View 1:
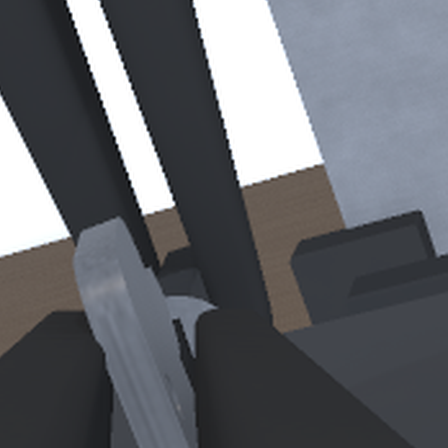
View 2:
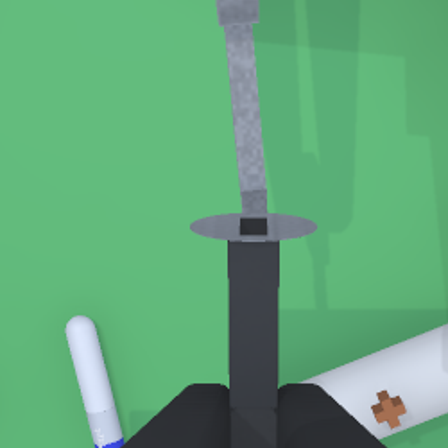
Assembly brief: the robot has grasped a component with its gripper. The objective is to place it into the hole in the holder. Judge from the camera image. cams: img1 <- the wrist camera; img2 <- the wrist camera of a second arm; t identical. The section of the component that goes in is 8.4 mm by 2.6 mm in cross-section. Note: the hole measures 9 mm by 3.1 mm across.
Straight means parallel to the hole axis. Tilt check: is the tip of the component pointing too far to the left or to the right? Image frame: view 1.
left
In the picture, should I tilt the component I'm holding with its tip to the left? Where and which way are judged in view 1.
No
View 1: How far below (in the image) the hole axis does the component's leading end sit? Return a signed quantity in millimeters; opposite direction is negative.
-7.3
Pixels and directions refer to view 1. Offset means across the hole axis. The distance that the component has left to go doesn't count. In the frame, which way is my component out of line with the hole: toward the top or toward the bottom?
top
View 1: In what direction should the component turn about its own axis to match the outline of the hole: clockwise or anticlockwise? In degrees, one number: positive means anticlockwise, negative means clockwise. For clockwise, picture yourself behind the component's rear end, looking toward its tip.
-3
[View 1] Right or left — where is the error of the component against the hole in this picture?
Left
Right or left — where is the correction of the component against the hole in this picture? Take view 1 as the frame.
Right
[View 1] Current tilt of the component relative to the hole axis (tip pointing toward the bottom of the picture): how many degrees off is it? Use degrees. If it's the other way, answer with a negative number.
1
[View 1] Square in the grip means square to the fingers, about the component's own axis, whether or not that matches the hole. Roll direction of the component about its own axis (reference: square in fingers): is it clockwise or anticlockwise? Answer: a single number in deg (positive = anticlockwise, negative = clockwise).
21
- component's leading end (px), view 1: (153, 301)
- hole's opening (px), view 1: (179, 359)
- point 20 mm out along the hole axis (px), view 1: (164, 414)
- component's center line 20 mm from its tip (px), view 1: (153, 345)
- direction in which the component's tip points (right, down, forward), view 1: [0.01, -0.17, 0.98]
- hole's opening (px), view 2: (253, 226)
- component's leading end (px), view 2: (254, 211)
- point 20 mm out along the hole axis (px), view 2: (253, 39)
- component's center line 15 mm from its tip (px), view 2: (240, 62)
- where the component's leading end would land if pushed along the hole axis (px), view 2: (254, 242)
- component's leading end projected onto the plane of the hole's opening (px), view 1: (156, 294)
